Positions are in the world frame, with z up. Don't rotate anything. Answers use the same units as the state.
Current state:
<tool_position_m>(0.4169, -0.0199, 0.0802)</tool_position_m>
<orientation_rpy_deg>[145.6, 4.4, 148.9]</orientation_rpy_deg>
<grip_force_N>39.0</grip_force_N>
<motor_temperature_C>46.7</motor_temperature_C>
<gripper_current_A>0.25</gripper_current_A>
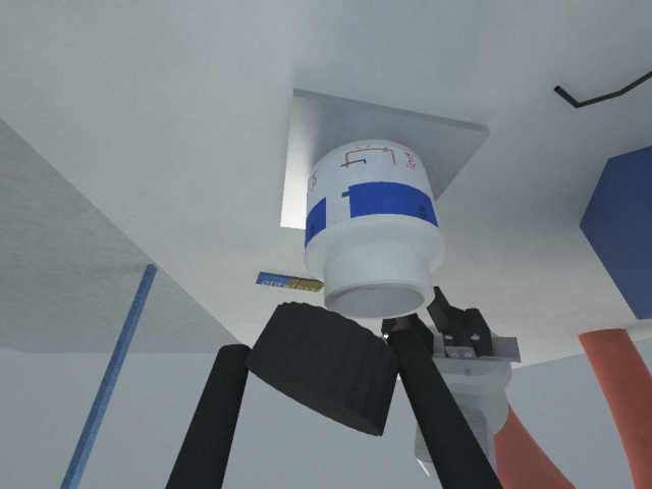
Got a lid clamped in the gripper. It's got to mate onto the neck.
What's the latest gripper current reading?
0.25 A
